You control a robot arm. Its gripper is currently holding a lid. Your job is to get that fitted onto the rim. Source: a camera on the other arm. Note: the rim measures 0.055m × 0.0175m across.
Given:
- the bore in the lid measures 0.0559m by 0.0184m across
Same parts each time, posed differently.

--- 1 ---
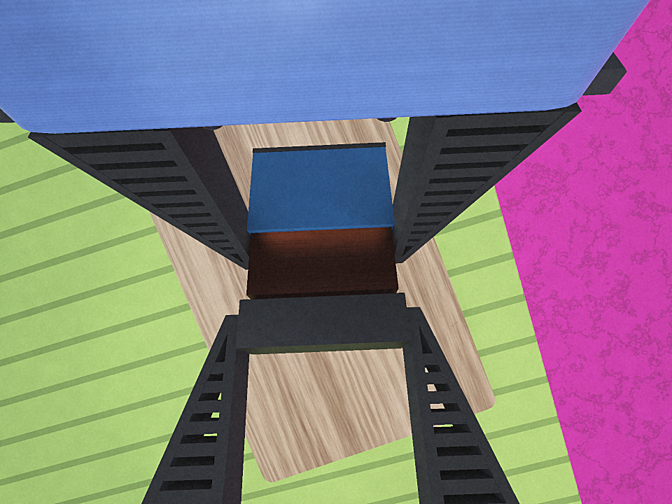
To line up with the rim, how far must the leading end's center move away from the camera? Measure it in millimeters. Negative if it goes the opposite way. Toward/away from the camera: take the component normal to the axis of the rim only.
0

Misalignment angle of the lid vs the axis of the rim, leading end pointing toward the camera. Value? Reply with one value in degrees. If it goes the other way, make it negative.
0

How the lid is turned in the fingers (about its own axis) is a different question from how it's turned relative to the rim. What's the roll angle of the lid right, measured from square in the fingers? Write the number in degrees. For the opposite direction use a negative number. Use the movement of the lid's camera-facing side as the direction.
0

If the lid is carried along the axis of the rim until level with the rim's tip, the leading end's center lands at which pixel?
[323, 298]

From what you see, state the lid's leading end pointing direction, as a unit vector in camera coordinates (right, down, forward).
[-0.04, -0.92, 0.39]

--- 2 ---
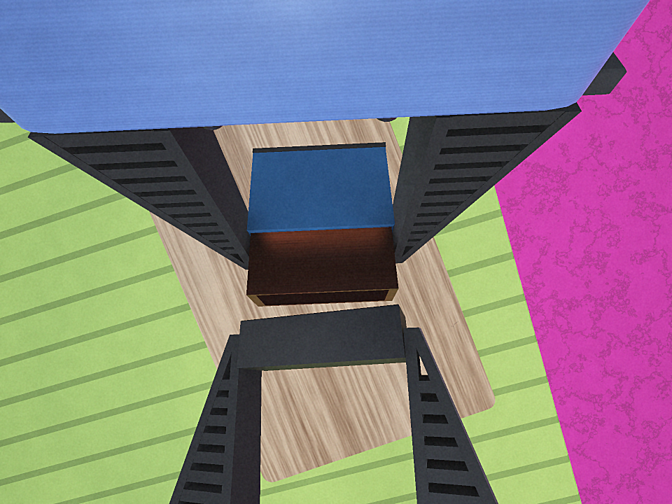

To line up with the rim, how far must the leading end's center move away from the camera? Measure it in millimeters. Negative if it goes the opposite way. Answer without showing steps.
0

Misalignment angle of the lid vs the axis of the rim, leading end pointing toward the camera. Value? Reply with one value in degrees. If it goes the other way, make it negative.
0

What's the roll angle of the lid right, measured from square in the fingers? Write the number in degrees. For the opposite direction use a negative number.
0

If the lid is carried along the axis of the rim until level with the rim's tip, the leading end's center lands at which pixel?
[323, 298]

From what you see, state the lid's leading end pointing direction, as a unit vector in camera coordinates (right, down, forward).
[-0.04, -0.92, 0.39]

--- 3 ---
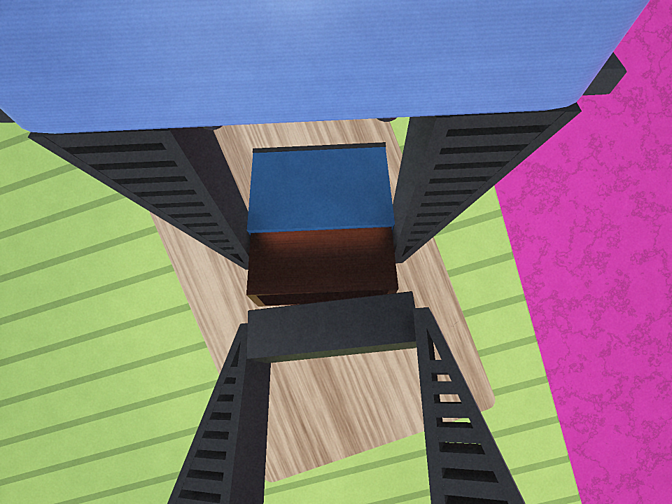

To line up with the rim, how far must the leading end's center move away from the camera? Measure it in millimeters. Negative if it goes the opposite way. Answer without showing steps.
0

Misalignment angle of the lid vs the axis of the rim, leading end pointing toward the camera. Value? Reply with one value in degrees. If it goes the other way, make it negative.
0

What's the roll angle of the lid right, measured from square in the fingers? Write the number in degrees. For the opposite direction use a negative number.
14

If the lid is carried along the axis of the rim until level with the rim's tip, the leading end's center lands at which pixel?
[332, 297]

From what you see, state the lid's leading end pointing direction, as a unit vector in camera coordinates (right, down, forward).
[-0.08, -0.91, 0.40]

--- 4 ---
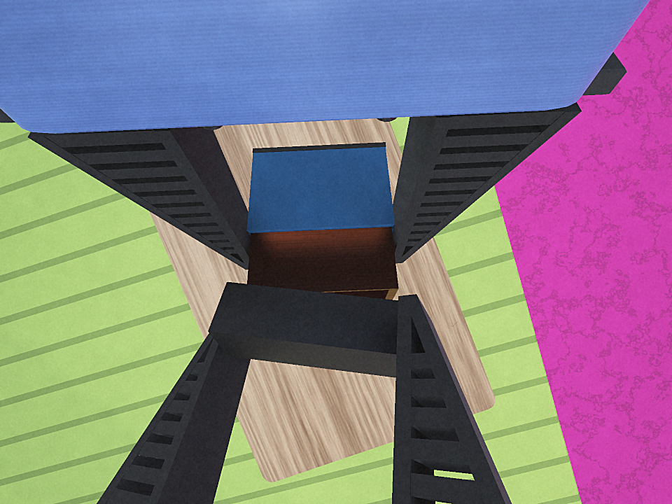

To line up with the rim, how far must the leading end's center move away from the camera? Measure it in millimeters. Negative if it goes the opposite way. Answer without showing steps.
15

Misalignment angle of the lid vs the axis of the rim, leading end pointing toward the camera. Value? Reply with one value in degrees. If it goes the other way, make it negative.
-13

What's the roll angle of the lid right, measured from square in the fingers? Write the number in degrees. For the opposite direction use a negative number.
26

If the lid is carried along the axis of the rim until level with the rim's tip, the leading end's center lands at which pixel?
[319, 286]

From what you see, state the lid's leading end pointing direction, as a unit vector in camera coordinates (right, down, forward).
[0.13, -0.80, 0.59]

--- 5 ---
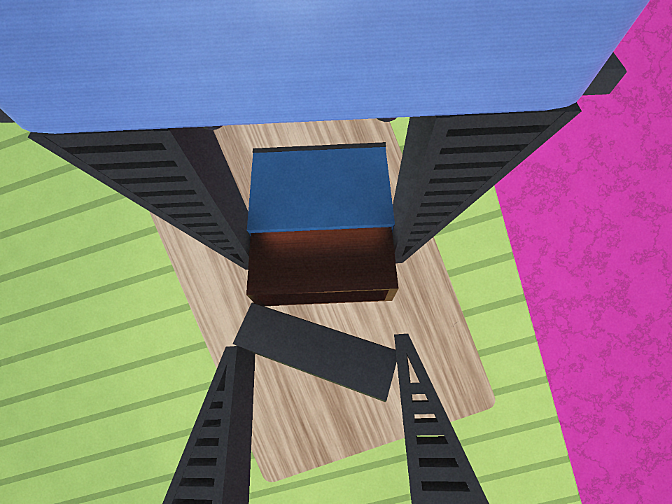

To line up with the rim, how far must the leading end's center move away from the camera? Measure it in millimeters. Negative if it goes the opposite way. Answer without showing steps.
-9

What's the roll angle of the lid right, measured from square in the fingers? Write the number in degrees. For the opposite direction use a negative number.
7

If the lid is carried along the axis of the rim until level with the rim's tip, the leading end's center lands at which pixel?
[324, 303]

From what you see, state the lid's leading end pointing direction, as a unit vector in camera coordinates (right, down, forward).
[0.33, -0.87, 0.37]
